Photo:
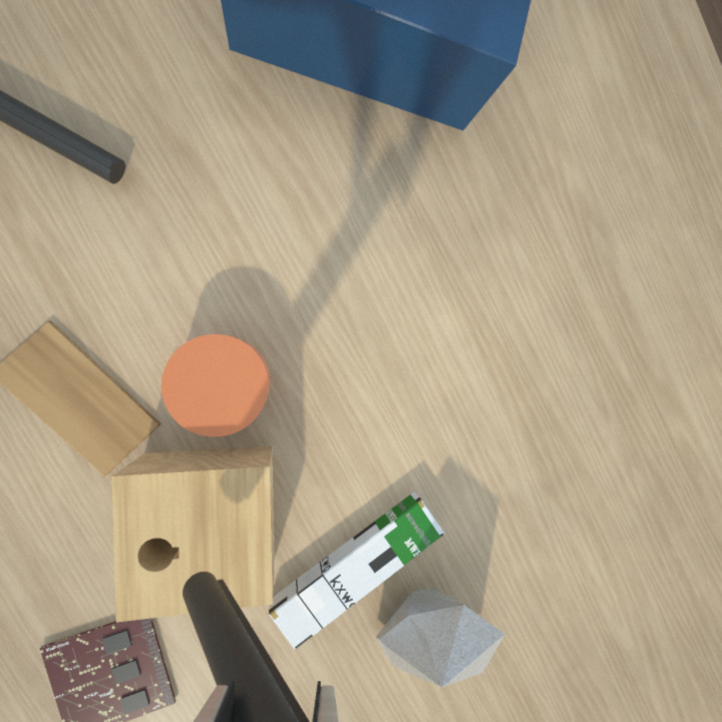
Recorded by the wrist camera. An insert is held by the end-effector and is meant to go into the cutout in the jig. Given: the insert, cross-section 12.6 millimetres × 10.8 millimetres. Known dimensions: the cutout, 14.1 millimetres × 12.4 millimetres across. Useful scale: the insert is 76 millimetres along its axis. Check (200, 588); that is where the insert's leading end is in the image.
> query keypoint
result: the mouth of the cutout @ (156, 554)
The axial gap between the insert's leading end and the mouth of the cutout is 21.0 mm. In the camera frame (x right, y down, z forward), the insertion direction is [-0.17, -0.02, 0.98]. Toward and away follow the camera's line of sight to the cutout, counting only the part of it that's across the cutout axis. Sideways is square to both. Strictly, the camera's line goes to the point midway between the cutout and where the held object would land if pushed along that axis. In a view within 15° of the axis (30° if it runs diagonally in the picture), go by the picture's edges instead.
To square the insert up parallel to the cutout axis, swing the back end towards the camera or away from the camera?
away
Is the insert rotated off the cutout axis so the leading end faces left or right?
left
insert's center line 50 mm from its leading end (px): (244, 681)
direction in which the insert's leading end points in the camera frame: [-0.52, 0.03, 0.86]
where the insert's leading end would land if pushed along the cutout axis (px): (210, 558)
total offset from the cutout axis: 19 mm
